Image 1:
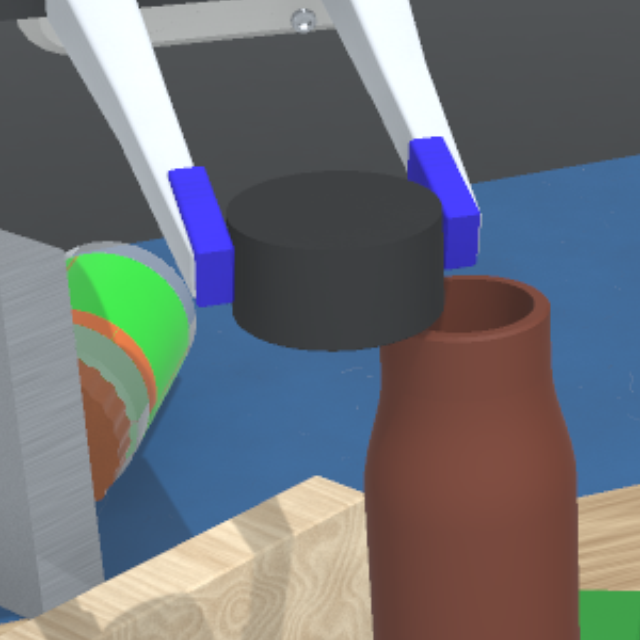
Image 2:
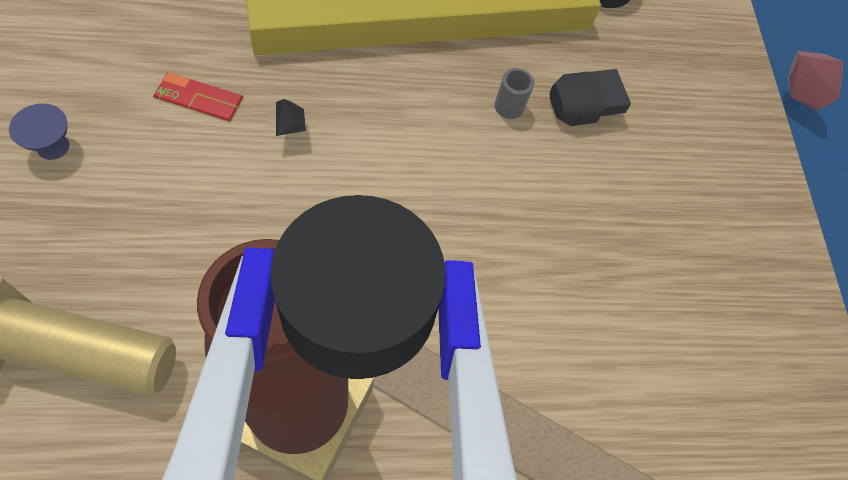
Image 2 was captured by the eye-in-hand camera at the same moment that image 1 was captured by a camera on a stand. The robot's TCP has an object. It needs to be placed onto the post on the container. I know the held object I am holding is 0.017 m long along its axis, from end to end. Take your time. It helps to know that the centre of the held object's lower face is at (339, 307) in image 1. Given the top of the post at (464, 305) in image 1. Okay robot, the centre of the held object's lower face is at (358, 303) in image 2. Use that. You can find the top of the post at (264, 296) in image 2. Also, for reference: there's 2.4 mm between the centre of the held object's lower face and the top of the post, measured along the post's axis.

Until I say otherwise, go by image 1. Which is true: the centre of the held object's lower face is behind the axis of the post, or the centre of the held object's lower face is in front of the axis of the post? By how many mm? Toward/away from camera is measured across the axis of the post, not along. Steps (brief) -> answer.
Image 1: leading end at (339, 307), post at (464, 305)
Image 2: leading end at (358, 303), post at (264, 296)
Let g be the gap along the axis, d the offset away from image 1's camera, and s the offset to the right in image 1
s ≈ -20.3 mm
In image 1 it looks 0.4 mm out along the axis: 0.92 g + 0.38 d + 0.01 s = 0.4
In image 2 it looks -7.6 mm out along the axis: 0.37 g - 0.74 d + 0.57 s = -7.6
Solving: g = 2.4 mm, d = -4.2 mm
So: In front, 4.2 mm

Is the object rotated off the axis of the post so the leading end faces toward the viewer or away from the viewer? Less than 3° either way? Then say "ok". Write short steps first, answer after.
If it were straight, the object would be seen about 68° from end-on
It's seen about 66° from end-on
Its back end leans 68 - 66 = 2° toward the viewer, so its leading end points away from the viewer
So: ok

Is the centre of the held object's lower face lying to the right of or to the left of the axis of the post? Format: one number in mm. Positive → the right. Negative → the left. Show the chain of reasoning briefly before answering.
Leading end at (339, 307), post at (464, 305)
Gap along the axis ≈ 2.4 mm
Pushed straight on, it lands at (340, 320)
Its miss has a component of 124.6 px to the left
Scale that way ≈ 6.13 px/mm
Offset = 124.6 / 6.13 = 20.3 mm
So: -20.3

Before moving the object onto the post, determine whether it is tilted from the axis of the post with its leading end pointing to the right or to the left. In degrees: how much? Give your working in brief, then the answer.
Leading end at (339, 307)
10 mm back along its center line: (336, 250)
If it were straight, that would be at (335, 249)
The difference has a component of 1.4 px to the right
At about 6.33 px/mm, that's 1.4 / 6.33 = 0.2 mm
Its back end leans asin(0.2 / 10) = 1° that way, so its leading end points to the left
So: Left, 1°
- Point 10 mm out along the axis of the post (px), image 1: (461, 249)
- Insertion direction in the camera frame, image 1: [-0.02, 0.92, 0.40]
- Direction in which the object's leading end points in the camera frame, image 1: [-0.05, 0.90, 0.43]
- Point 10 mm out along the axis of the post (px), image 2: (258, 279)
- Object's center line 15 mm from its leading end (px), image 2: (359, 274)
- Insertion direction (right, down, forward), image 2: [-0.11, 0.42, 0.90]
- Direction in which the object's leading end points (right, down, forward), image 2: [-0.09, 0.46, 0.88]
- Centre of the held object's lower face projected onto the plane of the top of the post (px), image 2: (358, 307)
